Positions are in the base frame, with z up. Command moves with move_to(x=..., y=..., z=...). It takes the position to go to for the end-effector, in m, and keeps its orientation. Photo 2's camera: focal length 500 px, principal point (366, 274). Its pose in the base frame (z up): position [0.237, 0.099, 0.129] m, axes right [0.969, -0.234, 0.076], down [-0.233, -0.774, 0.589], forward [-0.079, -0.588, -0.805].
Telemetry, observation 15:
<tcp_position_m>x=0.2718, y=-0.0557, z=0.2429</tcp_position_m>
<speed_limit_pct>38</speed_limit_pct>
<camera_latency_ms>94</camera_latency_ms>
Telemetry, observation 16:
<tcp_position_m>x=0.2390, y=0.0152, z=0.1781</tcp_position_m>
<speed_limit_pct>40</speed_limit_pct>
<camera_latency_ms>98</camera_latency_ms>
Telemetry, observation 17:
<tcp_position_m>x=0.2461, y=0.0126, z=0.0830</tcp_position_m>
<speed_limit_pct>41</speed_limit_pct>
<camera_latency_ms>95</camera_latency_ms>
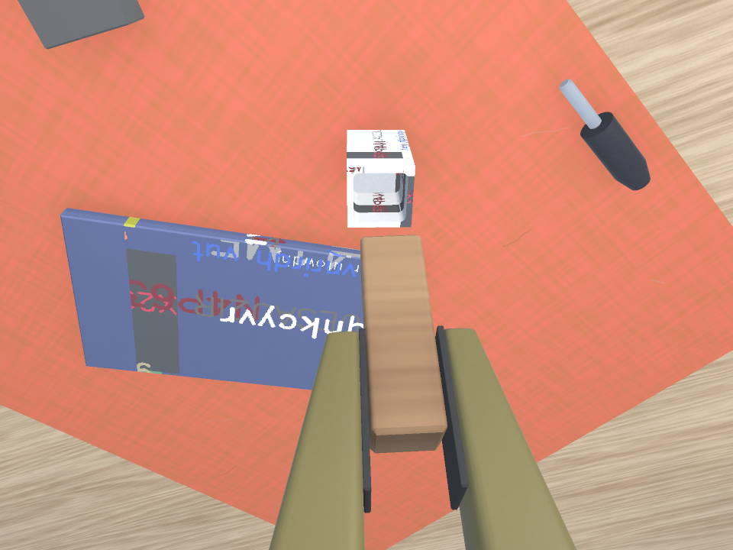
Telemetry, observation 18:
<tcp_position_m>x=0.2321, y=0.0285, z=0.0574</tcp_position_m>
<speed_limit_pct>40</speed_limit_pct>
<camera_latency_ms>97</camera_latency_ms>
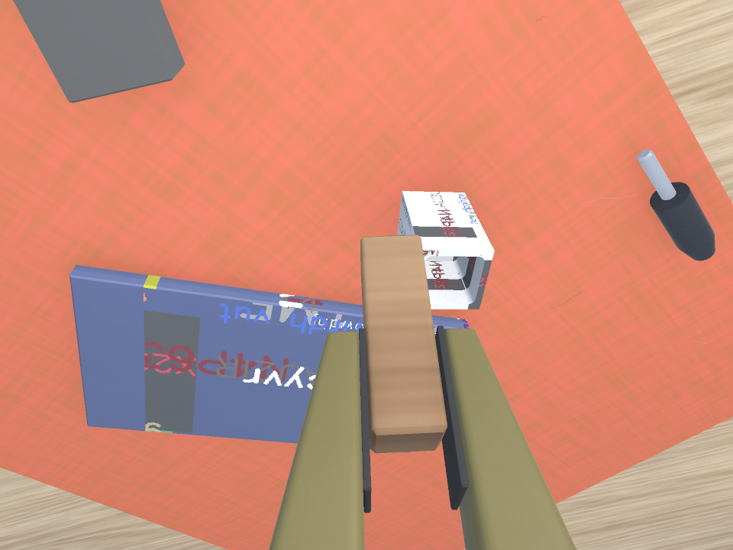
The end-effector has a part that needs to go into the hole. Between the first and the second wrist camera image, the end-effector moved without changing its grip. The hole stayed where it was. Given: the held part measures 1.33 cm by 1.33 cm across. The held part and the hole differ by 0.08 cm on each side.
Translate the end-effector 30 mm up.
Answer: move_to(x=0.2321, y=0.0285, z=0.0874)

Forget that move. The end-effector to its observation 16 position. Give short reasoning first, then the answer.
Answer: Now at x=0.2321, y=0.0285, z=0.0574
Move by x=0.0069, y=-0.0133, z=0.1207
x: 0.2321 + 0.0069 = 0.2390
y: 0.0285 - 0.0133 = 0.0152
z: 0.0574 + 0.1207 = 0.1781
Answer: move_to(x=0.2390, y=0.0152, z=0.1781)
